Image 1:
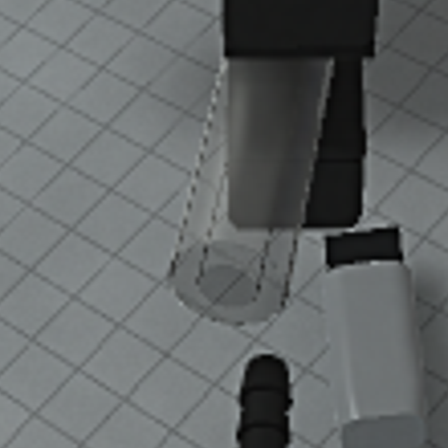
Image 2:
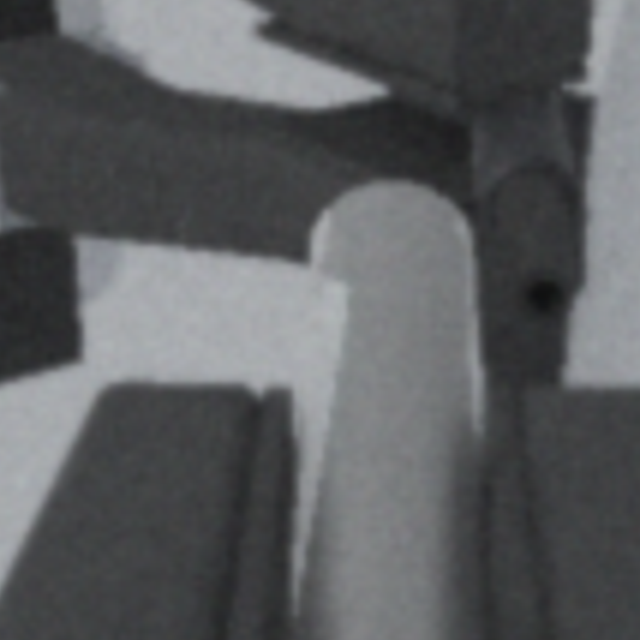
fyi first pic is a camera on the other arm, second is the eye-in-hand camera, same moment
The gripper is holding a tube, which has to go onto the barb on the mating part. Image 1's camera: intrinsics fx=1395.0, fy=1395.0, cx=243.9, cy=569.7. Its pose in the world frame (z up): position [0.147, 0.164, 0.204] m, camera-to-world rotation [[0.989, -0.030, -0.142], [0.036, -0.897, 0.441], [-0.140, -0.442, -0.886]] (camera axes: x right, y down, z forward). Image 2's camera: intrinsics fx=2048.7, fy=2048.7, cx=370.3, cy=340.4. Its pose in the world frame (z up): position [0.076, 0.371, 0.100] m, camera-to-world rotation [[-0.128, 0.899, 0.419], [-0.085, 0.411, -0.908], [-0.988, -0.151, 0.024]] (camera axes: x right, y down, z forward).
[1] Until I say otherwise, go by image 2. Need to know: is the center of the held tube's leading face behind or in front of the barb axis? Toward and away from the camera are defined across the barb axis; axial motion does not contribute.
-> in front

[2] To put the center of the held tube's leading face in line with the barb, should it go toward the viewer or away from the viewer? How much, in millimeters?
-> away, 4.6 mm

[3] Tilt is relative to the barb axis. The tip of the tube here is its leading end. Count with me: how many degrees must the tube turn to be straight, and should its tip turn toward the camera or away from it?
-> 7 degrees, away from the camera.

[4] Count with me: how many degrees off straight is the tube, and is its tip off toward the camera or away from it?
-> 7 degrees, toward the camera.

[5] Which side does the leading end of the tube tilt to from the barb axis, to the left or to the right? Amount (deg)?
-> right, 1°

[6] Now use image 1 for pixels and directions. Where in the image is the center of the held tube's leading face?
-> (228, 286)

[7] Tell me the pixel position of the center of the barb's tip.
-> (266, 367)

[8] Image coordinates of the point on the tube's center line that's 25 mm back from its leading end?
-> (270, 97)

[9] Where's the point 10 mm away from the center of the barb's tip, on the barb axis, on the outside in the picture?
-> (270, 289)

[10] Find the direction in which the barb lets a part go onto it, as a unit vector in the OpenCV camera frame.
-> [-0.05, 0.86, -0.51]

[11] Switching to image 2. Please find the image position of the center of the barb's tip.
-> (544, 297)

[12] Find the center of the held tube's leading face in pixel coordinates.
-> (392, 252)

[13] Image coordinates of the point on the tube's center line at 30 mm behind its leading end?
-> (387, 517)

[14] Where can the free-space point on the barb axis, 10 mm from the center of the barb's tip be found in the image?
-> (554, 360)

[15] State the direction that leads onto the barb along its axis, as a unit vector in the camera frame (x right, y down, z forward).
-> [0.01, -0.42, 0.91]

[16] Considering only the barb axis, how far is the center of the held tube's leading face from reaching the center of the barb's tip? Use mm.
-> 0.8 mm

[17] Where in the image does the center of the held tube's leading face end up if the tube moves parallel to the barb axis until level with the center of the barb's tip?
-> (392, 248)

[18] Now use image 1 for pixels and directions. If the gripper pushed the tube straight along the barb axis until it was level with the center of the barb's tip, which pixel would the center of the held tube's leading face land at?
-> (227, 293)

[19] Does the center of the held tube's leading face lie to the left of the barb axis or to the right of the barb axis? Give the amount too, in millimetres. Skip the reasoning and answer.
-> left, 4.1 mm

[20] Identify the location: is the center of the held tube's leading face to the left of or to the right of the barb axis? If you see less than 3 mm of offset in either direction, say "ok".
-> left
